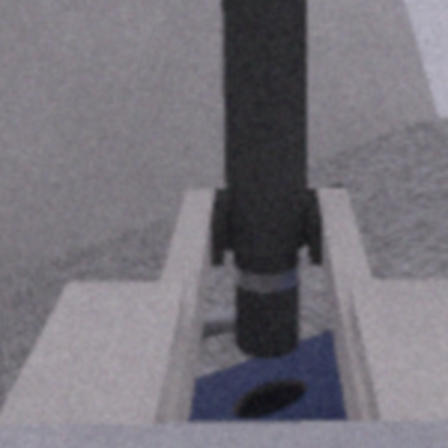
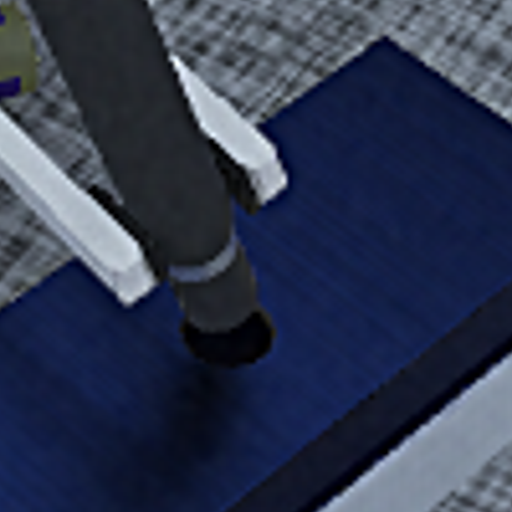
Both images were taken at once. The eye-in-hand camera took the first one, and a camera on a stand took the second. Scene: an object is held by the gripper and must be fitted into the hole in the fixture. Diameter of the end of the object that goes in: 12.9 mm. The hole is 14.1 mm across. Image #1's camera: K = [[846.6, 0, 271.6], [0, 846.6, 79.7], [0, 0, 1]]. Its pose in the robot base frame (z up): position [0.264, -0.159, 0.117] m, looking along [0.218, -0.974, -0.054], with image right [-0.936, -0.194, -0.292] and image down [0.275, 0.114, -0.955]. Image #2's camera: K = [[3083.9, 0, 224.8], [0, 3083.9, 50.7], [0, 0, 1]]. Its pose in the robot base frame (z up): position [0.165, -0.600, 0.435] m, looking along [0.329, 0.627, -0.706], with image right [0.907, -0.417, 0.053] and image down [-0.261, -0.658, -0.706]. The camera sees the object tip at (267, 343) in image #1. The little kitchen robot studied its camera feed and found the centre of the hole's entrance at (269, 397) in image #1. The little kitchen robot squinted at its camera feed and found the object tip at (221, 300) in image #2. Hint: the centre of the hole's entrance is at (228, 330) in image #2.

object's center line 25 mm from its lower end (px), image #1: (266, 224)
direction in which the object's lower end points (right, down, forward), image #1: [0.01, 0.98, 0.19]
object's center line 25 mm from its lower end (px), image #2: (178, 205)
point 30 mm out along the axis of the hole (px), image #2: (238, 207)
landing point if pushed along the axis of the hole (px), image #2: (218, 341)
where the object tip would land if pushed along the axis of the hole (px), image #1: (282, 392)
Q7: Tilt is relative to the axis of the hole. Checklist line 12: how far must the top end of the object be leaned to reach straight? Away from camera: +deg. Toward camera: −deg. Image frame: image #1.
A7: 10°
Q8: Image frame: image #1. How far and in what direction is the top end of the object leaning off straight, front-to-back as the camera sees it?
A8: 10° toward the camera
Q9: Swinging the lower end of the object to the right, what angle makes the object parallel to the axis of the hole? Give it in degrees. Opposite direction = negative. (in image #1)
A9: 15
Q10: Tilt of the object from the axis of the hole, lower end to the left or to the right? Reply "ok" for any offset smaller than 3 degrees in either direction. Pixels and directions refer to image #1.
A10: left
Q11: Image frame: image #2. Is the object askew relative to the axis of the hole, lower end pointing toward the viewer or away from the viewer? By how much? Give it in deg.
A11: 5 degrees away
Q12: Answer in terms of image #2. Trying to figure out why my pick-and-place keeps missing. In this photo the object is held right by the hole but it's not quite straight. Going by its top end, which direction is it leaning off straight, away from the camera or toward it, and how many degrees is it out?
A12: Toward the camera, 5°
